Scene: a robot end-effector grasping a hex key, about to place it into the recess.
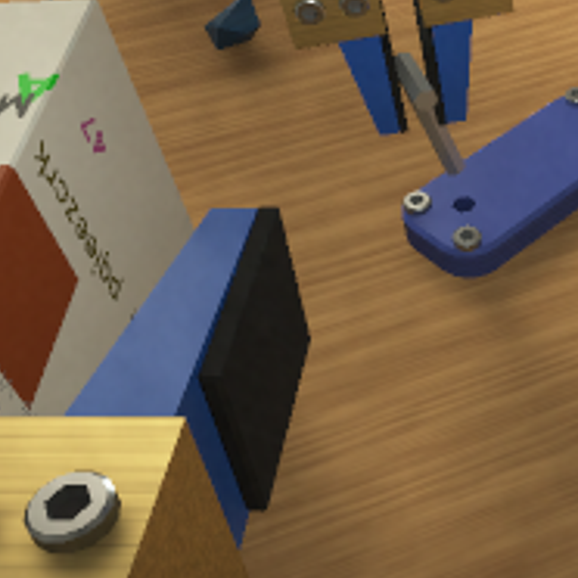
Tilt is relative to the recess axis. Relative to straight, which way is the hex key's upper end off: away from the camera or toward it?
Its upper end is off toward the camera.
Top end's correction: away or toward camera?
away
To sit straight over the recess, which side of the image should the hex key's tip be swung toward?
Left
